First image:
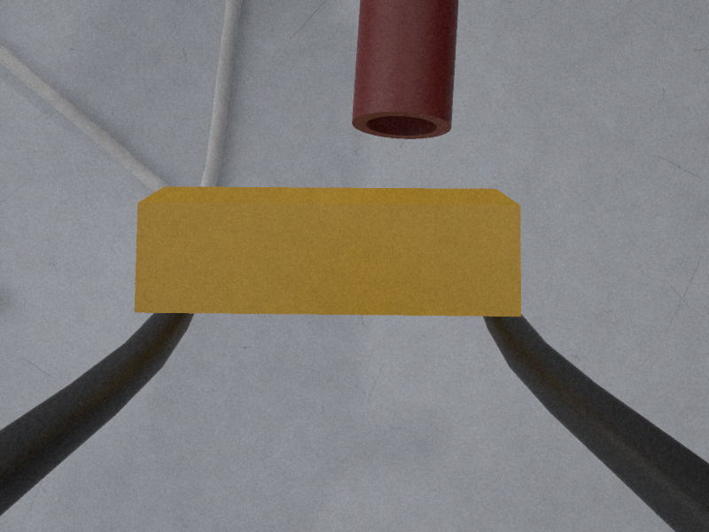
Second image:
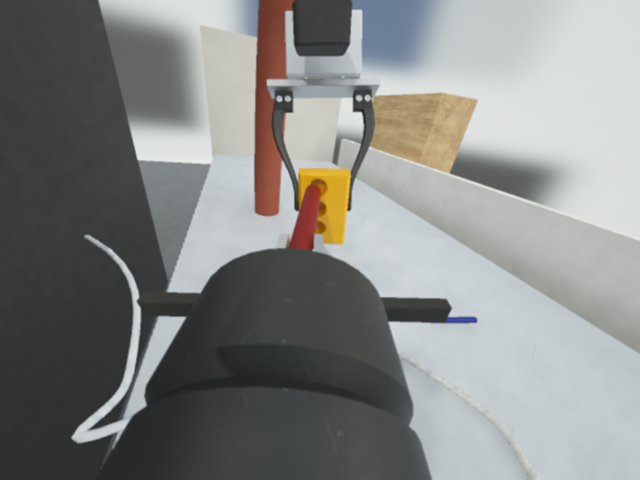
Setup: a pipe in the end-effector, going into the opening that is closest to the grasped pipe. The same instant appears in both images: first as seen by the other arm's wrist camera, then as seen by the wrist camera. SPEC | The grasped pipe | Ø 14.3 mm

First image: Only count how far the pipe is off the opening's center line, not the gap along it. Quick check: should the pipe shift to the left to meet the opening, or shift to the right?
It should shift to the left.
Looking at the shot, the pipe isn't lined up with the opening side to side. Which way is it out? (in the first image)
Right
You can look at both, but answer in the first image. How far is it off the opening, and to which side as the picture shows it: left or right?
4.4 mm to the right
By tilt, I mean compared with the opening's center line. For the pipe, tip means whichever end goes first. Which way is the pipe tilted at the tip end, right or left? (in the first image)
Left
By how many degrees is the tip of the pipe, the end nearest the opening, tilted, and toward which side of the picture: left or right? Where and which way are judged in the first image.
3° to the left
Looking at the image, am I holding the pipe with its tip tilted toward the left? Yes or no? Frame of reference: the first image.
Yes
